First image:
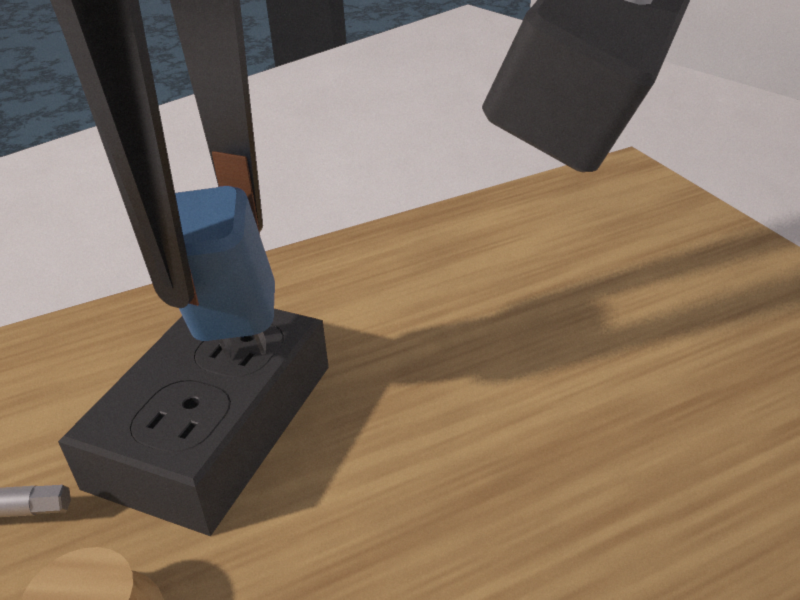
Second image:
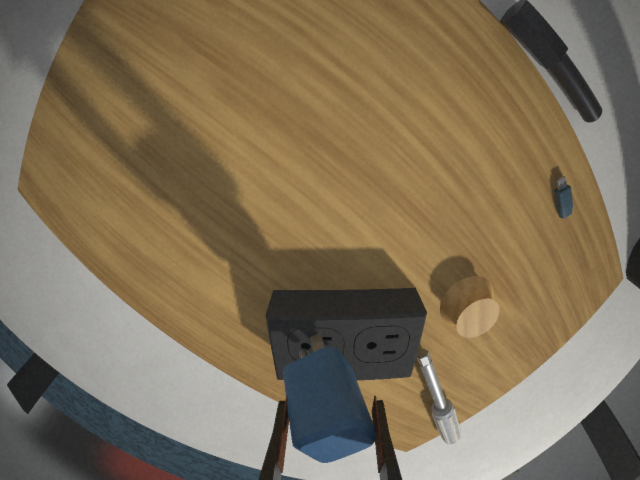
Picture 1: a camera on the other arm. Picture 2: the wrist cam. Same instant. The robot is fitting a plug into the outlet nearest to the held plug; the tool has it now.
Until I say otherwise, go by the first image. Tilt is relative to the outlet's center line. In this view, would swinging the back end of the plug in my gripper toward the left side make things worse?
Yes
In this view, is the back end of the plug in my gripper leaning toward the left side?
Yes
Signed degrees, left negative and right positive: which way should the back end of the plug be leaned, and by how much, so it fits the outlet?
+6.9°
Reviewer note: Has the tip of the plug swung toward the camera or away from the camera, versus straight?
The tip has swung 9.9° away from the camera.
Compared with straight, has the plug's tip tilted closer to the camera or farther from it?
Farther from the camera.
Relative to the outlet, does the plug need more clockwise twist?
Yes.
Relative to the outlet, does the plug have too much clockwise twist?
No.
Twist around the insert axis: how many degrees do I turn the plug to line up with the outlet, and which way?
25.9°, clockwise
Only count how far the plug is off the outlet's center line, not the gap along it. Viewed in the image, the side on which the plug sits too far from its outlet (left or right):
Right
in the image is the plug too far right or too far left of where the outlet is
too far right
